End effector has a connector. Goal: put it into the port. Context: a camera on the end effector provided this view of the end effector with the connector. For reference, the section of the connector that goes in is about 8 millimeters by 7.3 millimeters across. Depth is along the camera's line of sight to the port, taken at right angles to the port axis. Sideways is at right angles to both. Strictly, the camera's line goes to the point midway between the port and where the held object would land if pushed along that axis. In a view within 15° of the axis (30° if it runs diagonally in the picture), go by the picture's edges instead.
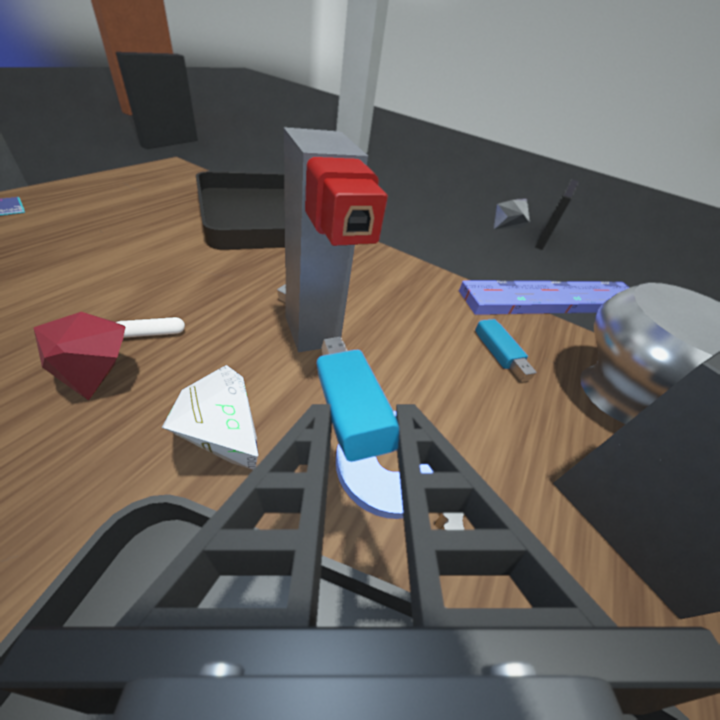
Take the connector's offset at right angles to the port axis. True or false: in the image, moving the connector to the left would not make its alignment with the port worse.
False
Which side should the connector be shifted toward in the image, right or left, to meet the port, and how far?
Right, 30 mm
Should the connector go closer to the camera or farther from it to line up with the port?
Closer
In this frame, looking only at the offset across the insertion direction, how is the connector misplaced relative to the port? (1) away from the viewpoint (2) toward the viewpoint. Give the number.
1
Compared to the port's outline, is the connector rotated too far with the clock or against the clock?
against
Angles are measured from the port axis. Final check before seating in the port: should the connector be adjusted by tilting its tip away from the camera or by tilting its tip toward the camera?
It should be adjusted by tilting its tip 16° toward the camera.
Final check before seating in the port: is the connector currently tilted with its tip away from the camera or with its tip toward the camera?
It is tilted with its tip 16° away from the camera.
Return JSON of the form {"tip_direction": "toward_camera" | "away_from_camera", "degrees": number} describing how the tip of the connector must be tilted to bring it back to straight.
{"tip_direction": "toward_camera", "degrees": 16}
